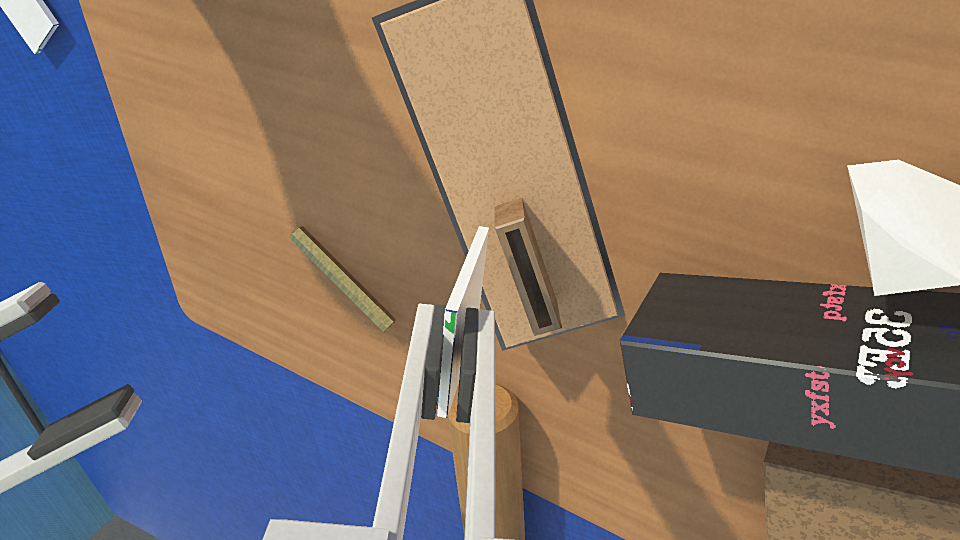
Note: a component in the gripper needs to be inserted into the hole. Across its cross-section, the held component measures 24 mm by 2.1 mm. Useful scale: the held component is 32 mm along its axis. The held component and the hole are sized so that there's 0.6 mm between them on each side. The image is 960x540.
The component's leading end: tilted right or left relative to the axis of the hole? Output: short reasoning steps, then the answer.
Leading end at (478, 275)
30 mm back along its center line: (448, 360)
If it were straight, that would be at (475, 349)
The difference has a component of 28.0 px left
At about 5.66 px/mm, that's 28.0 / 5.66 = 4.9 mm
Its tail end leans asin(4.9 / 30) = 9° that way, so its leading end points right
Answer: right

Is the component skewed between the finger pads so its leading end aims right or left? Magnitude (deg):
9° right

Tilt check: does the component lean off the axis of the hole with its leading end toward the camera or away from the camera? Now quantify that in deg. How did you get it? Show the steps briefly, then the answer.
Leading end at (478, 275)
30 mm back along its center line: (448, 360)
If it were straight, that would be at (475, 349)
The difference has a component of 11.5 px away from the camera
At about 4.84 px/mm, that's 11.5 / 4.84 = 2.4 mm
Its tail end leans asin(2.4 / 30) = 5° that way, so its leading end points toward the camera
Answer: 5° toward

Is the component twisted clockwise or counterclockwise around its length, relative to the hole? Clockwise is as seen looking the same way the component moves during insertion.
clockwise

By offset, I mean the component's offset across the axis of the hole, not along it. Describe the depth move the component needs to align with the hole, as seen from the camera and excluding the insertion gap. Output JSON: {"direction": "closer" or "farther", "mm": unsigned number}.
{"direction": "farther", "mm": 3.1}
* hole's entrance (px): (529, 280)
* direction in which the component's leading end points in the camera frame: [0.18, -0.49, 0.85]
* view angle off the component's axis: 32°
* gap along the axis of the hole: 3.2 mm
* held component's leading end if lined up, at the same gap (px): (530, 286)
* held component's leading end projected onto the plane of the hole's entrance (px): (479, 269)
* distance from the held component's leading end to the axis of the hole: 11.5 mm
